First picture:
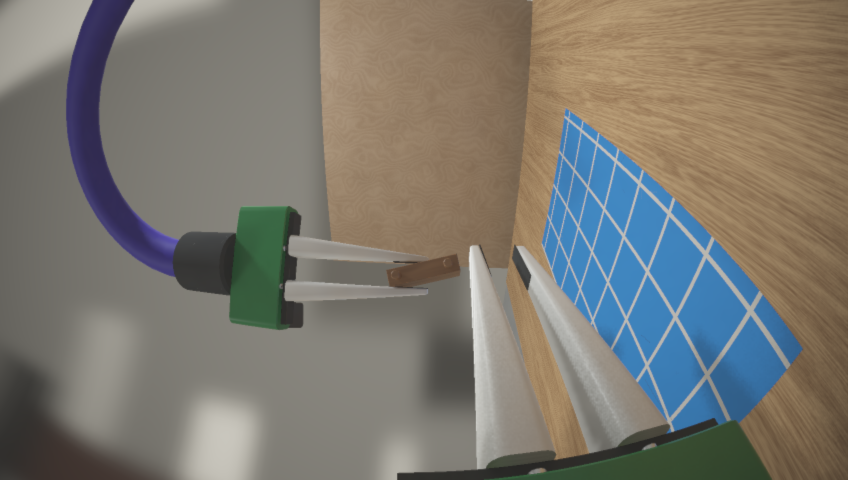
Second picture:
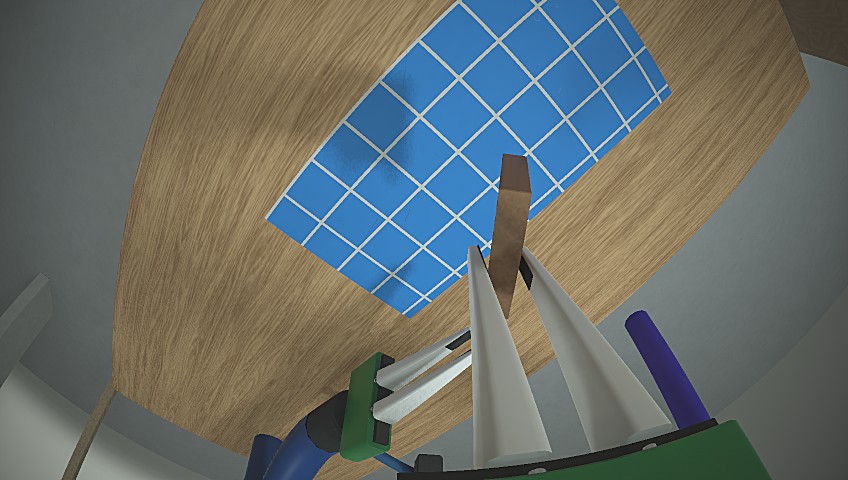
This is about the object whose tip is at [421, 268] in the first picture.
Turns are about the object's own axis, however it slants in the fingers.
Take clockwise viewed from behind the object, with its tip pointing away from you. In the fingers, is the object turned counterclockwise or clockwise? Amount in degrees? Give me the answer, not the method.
15 deg clockwise
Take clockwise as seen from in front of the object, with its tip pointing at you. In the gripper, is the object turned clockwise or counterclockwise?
Counterclockwise
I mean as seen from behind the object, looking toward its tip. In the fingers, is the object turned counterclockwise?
No
